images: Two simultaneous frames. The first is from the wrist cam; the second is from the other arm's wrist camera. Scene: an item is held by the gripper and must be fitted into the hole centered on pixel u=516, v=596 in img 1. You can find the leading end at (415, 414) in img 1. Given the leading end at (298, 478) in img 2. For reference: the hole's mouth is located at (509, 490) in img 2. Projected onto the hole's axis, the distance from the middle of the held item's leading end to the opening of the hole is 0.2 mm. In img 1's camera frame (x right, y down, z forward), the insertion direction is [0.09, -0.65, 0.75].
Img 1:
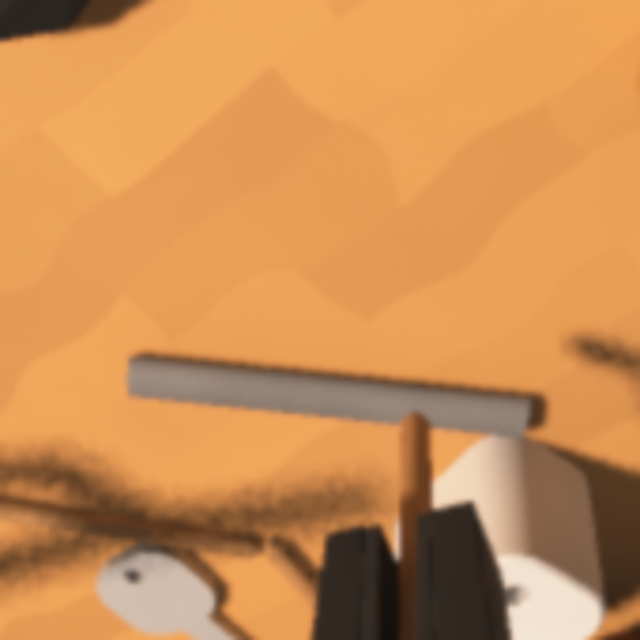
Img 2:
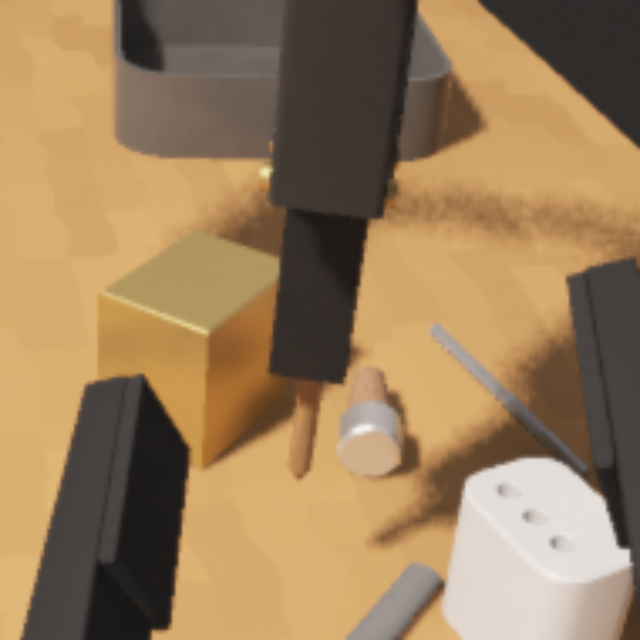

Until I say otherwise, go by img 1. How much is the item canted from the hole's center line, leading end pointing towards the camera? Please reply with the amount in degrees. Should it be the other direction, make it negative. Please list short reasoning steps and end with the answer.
If it were straight, the item would be seen about 38° from end-on
It's seen about 39° from end-on
Its back end leans 39 - 38 = 1° farther from the camera, so its leading end points closer to the camera
Answer: 1
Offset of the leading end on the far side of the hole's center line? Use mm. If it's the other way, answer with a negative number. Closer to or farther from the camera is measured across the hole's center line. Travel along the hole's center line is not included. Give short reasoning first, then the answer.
Img 1: leading end at (415, 414), hole at (516, 596)
Img 2: leading end at (298, 478), hole at (509, 490)
Let g be the gap along the axis, d the offset away from img 1's camera, and s the offset to the right in img 1
s ≈ -15.1 mm
In img 1 it looks -27.5 mm out along the axis: 0.73 g + 0.68 d + 0.04 s = -27.5
In img 2 it looks -41.2 mm across the axis (right is positive): 0.99 d + 0.12 s = -41.2
Solving: g = 0.2 mm, d = -39.8 mm
Answer: -39.8
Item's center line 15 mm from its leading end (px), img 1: (415, 482)
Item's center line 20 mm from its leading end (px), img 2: (309, 394)
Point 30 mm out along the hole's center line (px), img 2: (534, 364)
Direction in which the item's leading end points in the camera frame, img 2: [-0.08, 0.88, 0.47]
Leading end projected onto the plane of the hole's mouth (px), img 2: (297, 478)
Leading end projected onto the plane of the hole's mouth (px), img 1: (415, 413)
